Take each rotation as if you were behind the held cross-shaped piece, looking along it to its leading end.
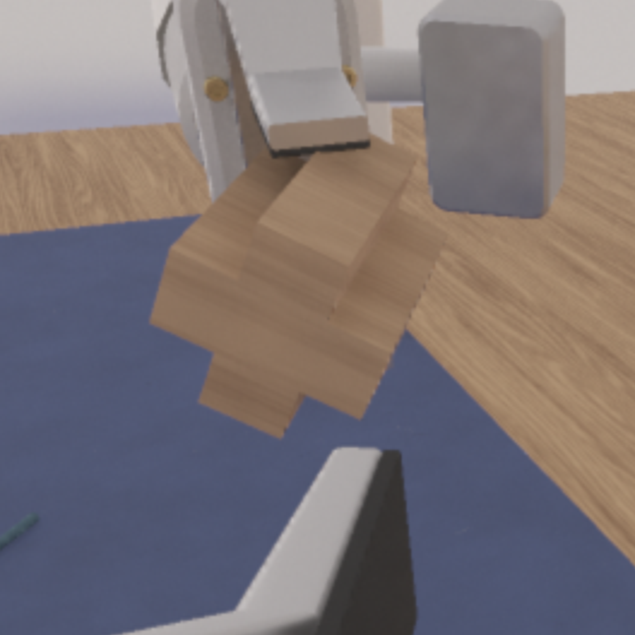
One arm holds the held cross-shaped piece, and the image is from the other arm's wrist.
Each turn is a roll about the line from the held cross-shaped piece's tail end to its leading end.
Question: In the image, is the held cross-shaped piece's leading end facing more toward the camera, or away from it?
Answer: Toward
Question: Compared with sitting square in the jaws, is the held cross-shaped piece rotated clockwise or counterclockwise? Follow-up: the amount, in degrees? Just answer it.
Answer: 26° counterclockwise
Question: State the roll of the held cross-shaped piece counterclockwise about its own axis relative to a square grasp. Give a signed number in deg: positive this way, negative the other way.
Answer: 26
